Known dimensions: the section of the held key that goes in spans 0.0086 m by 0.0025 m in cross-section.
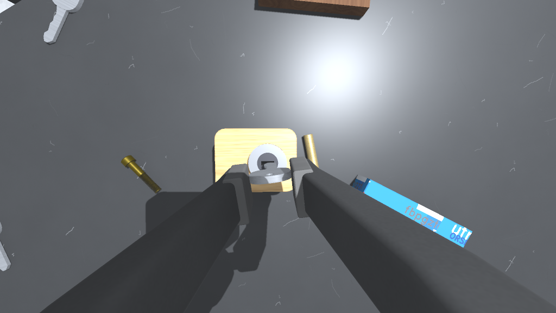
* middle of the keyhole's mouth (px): (267, 163)
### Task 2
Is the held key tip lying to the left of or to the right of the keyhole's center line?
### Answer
right
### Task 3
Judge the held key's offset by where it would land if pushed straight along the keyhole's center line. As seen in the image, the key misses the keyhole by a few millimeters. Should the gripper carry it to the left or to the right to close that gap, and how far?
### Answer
To the left, 1.4 mm
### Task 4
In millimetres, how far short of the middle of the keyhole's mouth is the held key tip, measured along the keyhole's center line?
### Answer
Hard to tell from nearly end-on: about 0 to 15 mm. A look from the side would settle it.
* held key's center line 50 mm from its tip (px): (270, 179)
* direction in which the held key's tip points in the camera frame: [-0.04, -0.11, 0.99]
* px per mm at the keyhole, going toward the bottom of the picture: 1.4
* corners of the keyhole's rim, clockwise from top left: (261, 161), (274, 161), (274, 165), (261, 165)
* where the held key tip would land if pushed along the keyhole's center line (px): (269, 164)
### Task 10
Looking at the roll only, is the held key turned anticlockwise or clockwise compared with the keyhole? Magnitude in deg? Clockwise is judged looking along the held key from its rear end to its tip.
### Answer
anticlockwise, 7°
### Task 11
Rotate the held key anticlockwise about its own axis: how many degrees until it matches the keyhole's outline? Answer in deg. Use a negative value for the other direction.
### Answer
-7
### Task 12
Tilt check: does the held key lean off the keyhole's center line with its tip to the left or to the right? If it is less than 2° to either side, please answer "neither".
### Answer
neither
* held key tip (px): (269, 164)
